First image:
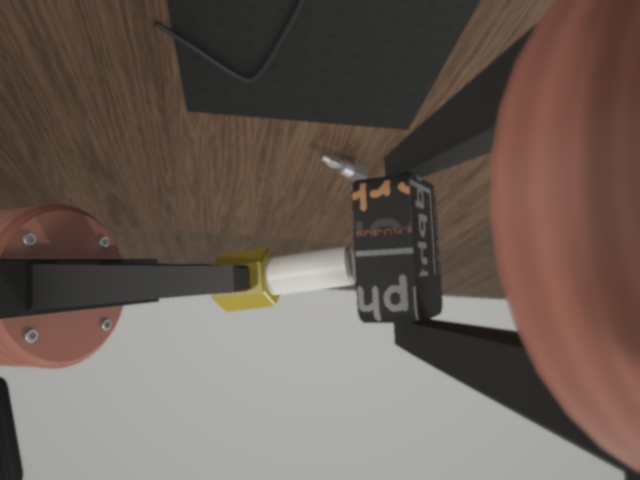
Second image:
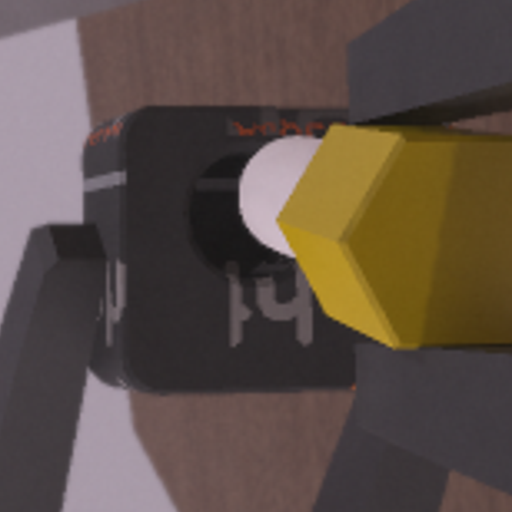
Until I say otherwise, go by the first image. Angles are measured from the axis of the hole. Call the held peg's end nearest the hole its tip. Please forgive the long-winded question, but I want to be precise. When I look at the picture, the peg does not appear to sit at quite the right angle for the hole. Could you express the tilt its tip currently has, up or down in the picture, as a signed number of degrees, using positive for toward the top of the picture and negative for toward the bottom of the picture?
+4.9°

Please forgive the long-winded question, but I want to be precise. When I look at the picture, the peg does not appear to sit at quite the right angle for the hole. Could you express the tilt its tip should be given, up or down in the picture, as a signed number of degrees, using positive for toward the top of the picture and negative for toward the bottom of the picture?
-4.9°

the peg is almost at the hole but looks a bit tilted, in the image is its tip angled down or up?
its tip is angled up.

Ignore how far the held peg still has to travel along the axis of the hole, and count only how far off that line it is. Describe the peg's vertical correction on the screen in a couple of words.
Move it down

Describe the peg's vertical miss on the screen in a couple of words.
Too far up

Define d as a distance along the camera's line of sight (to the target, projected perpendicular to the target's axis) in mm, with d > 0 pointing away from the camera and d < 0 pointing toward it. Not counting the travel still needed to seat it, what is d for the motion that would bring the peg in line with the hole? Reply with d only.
-1.7

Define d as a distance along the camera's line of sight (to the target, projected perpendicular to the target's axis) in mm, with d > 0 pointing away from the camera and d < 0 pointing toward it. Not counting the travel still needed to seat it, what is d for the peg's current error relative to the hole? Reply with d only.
1.7

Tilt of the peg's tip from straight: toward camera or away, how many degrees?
Away, 8.1°

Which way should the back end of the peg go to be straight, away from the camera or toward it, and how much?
Away from the camera, 8.1 degrees.

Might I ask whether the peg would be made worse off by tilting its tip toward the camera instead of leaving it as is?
No
